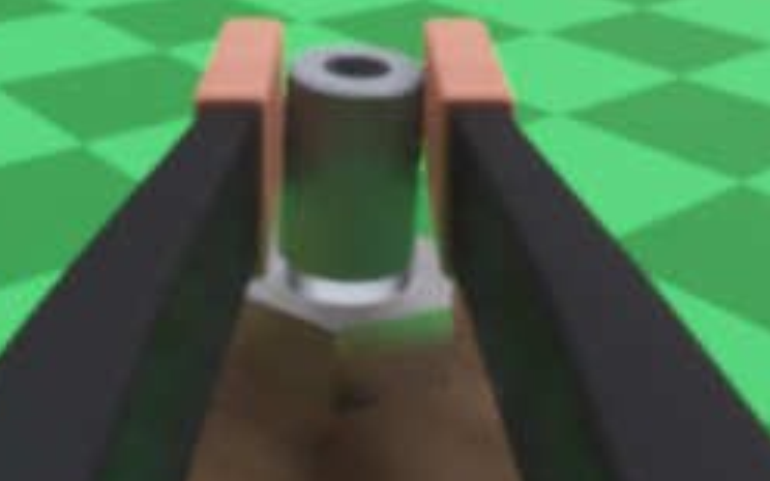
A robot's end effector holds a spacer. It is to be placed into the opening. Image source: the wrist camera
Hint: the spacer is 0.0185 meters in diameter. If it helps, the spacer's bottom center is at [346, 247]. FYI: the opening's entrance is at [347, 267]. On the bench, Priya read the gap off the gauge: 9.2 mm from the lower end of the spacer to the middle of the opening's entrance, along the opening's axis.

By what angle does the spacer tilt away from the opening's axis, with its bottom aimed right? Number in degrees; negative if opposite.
-2
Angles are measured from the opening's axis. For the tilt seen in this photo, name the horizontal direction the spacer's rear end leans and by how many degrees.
Right, 2°
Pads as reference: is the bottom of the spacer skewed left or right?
left
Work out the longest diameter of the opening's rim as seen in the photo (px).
130 px
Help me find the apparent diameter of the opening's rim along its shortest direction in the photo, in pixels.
62 px
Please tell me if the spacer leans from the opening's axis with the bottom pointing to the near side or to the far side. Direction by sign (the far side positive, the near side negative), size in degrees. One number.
+2
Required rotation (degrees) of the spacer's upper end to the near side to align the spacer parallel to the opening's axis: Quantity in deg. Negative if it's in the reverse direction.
-2
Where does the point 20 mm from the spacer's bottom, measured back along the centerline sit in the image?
[355, 100]
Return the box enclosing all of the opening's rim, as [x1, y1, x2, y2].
[282, 238, 412, 300]
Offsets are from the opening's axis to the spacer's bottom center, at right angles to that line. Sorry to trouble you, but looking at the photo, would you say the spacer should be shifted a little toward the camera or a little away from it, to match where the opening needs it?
away
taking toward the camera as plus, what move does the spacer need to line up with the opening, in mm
-13.5 mm
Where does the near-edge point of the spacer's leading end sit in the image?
[344, 283]
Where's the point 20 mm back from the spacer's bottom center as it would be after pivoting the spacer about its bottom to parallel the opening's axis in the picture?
[349, 98]
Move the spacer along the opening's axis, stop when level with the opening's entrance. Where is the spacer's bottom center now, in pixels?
[344, 316]
